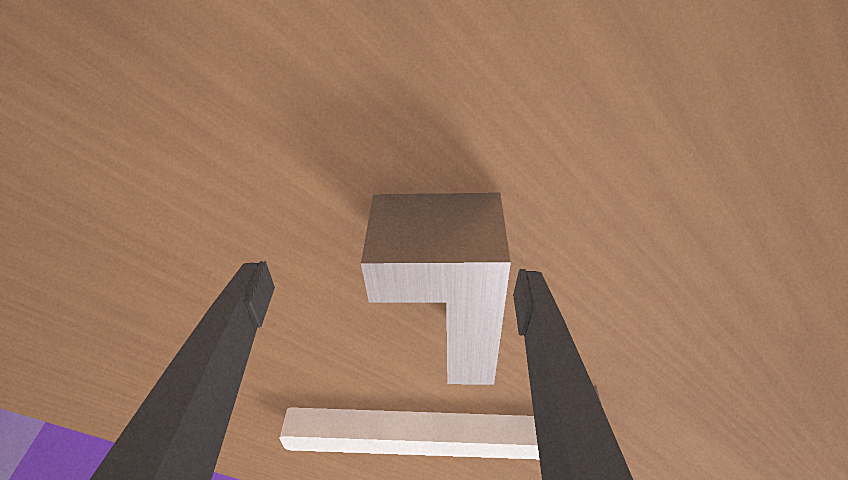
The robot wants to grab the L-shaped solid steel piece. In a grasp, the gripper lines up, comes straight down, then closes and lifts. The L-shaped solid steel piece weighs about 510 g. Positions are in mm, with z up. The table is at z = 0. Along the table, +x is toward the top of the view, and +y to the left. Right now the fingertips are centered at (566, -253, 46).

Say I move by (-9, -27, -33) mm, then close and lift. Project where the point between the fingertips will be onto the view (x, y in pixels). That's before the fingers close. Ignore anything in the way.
(480, 222)

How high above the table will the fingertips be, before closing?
13 mm

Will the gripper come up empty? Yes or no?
Yes

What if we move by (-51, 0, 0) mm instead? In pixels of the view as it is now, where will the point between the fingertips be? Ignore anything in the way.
(399, 372)

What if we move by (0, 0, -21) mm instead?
(398, 226)

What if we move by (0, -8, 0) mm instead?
(422, 278)

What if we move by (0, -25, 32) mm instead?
(495, 387)

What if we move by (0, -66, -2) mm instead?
(632, 276)

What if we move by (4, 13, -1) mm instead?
(343, 265)

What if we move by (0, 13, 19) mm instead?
(333, 333)

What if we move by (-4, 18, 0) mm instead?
(327, 284)
